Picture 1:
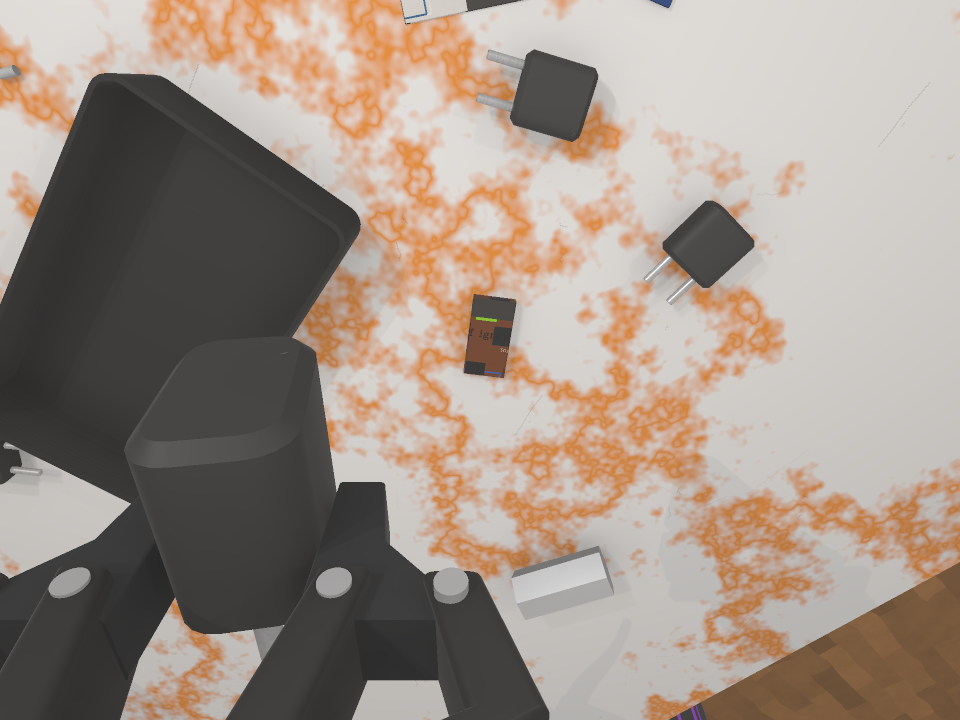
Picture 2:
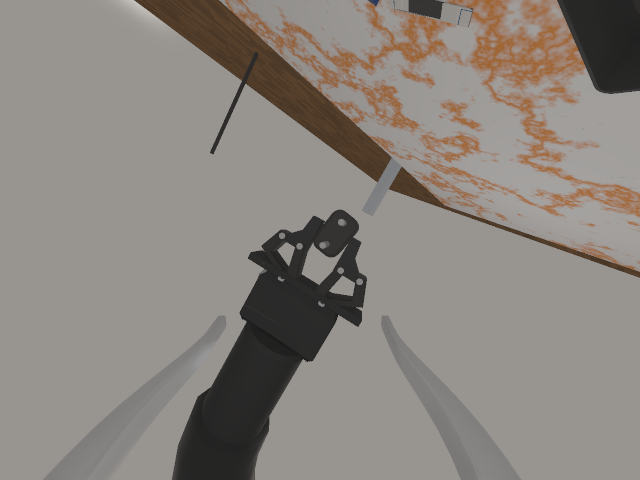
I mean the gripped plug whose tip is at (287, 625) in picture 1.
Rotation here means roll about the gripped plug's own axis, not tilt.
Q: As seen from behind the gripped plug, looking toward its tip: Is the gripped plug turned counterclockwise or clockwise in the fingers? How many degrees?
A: counterclockwise, 9 deg
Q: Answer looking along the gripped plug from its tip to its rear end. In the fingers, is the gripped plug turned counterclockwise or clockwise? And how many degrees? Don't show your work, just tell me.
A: clockwise, 9 deg
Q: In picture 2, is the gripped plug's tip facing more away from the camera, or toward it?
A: toward
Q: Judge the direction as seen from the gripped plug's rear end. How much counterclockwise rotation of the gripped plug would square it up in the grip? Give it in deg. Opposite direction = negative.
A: -9
